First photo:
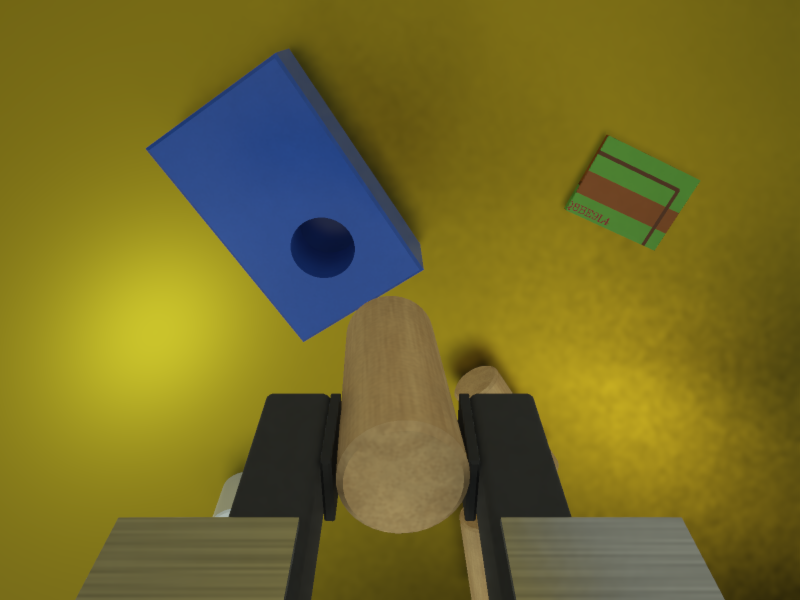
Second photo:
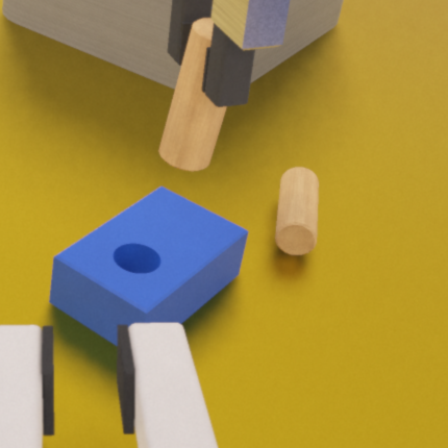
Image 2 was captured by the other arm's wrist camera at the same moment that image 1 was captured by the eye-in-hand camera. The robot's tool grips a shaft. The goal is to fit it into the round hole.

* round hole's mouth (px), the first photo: (322, 248)
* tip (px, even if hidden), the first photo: (389, 334)
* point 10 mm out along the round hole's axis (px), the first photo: (319, 261)
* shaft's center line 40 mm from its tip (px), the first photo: (401, 457)
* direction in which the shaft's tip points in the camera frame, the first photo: [-0.05, -0.34, 0.94]
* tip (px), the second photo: (183, 157)
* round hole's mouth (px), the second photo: (137, 258)
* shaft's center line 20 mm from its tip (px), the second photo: (199, 103)
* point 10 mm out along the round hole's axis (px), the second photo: (140, 235)
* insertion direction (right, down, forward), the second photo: [-0.08, 0.86, 0.50]
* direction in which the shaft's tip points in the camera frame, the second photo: [-0.17, 0.85, 0.50]
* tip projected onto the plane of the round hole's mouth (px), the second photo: (160, 289)
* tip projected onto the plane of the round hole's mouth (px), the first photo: (389, 240)
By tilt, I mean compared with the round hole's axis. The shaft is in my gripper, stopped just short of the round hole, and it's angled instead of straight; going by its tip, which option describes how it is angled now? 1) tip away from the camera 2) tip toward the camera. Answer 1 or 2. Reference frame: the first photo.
1
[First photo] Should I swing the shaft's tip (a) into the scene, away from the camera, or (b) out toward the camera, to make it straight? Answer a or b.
b
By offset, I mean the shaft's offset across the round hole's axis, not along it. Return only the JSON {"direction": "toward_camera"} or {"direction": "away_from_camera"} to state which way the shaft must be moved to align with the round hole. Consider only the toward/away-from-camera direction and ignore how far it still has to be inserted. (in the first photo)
{"direction": "away_from_camera"}
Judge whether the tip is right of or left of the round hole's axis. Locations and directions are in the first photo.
right
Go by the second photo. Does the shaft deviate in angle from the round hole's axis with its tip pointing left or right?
left
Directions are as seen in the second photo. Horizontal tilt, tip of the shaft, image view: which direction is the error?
Left
